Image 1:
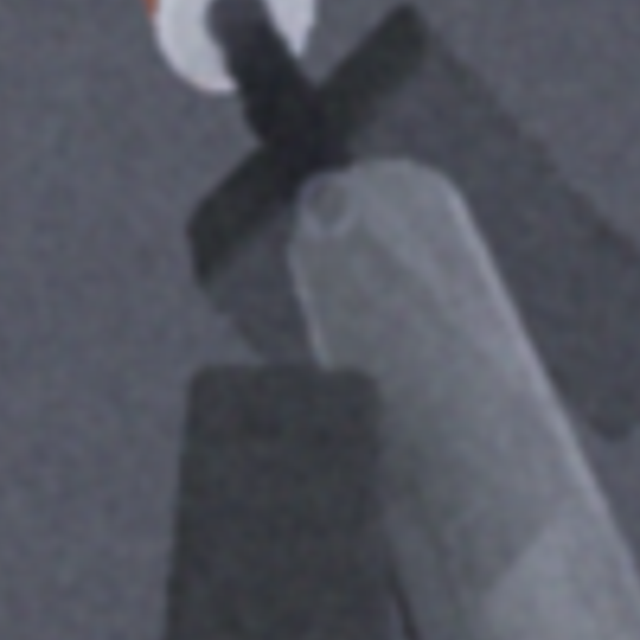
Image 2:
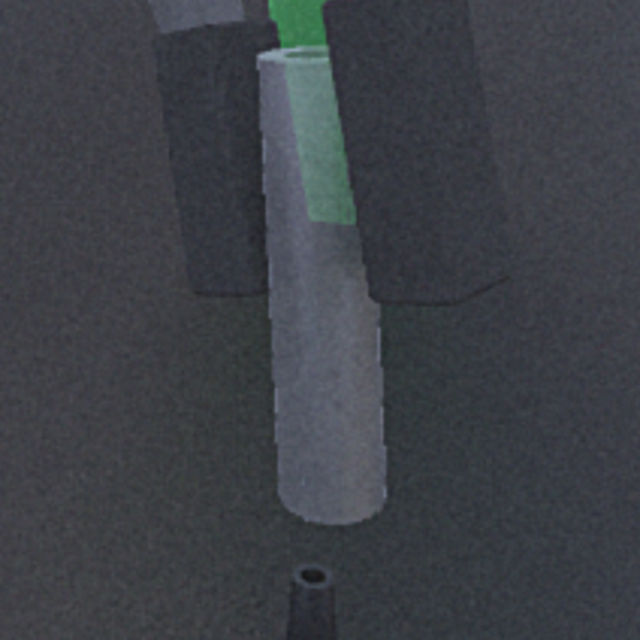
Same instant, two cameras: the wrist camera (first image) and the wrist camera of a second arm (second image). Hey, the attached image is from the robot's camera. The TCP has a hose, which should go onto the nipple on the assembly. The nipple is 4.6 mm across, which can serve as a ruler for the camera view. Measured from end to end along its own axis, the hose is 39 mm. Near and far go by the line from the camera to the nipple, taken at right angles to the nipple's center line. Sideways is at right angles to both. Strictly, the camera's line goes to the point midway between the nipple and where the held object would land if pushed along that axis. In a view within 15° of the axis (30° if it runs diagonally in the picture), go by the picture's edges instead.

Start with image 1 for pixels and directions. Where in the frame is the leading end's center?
(380, 246)
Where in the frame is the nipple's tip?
(328, 205)
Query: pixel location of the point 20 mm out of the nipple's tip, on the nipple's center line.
(431, 415)
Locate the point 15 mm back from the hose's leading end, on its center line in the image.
(452, 430)
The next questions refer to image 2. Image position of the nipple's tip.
(313, 576)
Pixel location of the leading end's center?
(332, 495)
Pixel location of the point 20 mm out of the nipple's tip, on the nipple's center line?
(317, 358)
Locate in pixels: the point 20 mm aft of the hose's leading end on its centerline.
(322, 276)
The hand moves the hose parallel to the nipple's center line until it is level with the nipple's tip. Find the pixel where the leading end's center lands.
(330, 574)
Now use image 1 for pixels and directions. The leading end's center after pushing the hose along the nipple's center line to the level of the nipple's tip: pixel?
(346, 179)
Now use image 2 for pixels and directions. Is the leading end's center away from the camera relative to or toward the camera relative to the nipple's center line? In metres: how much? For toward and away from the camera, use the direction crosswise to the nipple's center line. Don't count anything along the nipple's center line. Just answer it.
0.0005 m away
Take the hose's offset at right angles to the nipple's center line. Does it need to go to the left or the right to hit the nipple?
left
